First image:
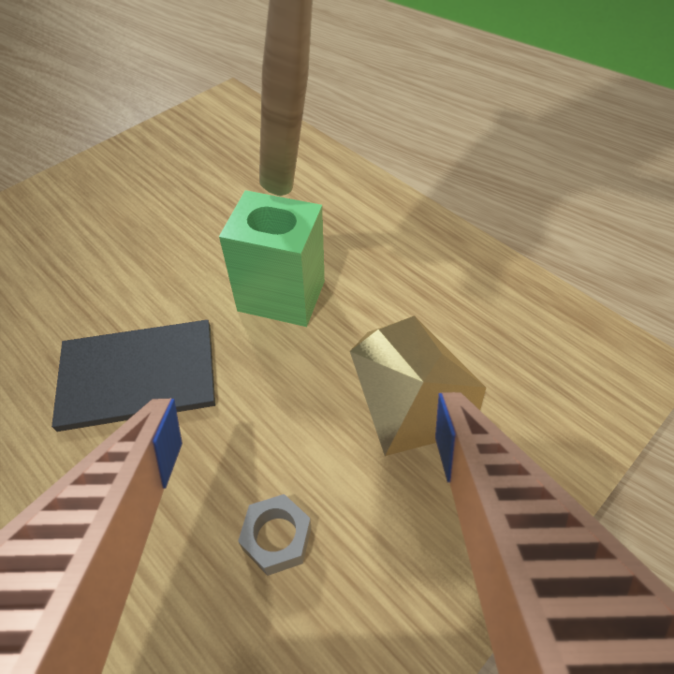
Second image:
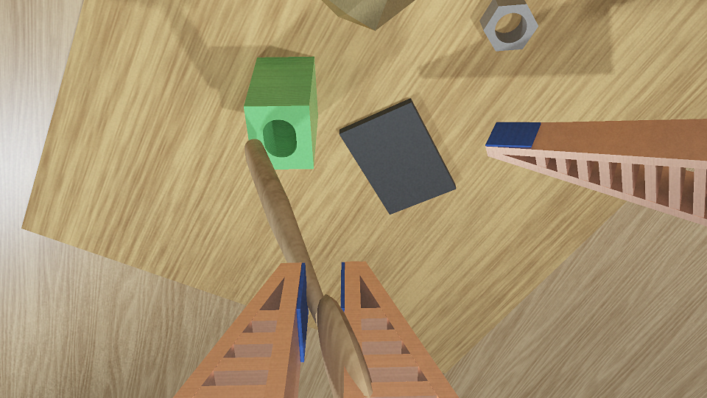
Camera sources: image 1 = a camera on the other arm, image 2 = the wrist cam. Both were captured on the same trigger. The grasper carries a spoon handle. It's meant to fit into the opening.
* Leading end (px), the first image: (275, 189)
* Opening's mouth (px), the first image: (271, 220)
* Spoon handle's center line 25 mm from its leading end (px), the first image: (279, 147)
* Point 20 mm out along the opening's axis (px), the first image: (265, 174)
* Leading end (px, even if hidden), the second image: (253, 150)
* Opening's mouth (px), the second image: (279, 139)
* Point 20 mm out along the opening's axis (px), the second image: (275, 168)
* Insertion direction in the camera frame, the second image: [0.00, -0.62, 0.78]
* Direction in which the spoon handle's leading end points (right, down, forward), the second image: [-0.28, -0.39, 0.87]
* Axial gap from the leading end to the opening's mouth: 5 mm
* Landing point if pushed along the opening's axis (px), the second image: (255, 142)
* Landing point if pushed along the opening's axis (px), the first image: (277, 200)

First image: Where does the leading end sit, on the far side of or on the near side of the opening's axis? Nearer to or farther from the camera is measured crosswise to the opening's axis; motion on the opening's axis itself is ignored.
Far side

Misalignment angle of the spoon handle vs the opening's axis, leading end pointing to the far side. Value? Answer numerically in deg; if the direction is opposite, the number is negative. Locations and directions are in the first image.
21

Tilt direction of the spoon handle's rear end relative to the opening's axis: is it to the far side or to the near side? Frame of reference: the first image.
Near side

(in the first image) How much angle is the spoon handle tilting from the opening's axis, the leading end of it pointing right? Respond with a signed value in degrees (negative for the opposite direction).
-6
